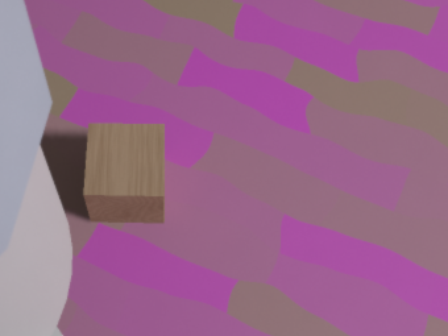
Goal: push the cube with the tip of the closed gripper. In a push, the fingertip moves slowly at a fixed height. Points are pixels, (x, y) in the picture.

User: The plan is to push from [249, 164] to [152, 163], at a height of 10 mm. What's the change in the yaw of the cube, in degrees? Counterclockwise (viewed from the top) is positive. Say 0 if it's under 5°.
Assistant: 32
